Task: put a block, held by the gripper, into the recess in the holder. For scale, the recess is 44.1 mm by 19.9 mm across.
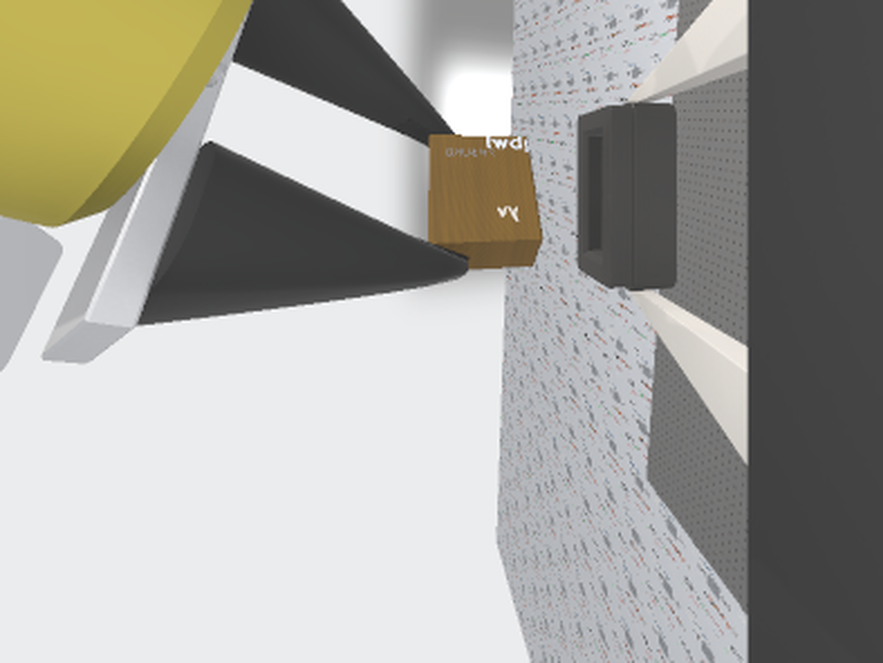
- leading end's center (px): (531, 199)
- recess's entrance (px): (592, 194)
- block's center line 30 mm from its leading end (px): (440, 200)
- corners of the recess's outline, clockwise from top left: (583, 136), (601, 132), (601, 259), (583, 250)
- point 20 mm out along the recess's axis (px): (538, 195)
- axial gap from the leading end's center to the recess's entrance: 2.4 cm
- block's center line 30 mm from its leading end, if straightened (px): (440, 200)
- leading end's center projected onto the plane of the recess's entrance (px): (595, 198)
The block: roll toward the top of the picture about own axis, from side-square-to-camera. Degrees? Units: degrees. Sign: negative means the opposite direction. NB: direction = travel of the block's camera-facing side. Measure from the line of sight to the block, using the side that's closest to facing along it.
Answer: 34.7
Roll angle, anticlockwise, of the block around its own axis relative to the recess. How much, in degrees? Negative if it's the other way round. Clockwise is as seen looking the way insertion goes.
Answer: 37.9
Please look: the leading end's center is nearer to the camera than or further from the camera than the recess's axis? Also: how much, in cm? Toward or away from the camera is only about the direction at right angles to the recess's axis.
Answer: Hard to tell from this view: probably between 0.8 cm nearer and 0.3 cm further. A closer look or another angle would help.
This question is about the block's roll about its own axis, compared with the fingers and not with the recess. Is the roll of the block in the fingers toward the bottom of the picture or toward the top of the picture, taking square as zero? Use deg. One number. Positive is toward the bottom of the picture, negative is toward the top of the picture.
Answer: 0.0
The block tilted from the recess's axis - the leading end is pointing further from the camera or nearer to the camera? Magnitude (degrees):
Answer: nearer, 0.3°
